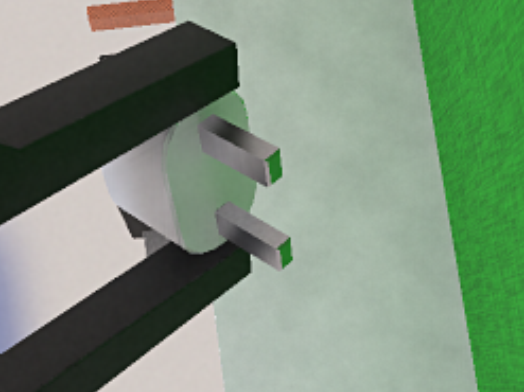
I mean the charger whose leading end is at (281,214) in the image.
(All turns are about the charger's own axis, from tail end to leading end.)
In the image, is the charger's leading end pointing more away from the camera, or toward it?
Toward
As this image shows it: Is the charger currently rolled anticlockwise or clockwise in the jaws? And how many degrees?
Anticlockwise, 6 deg
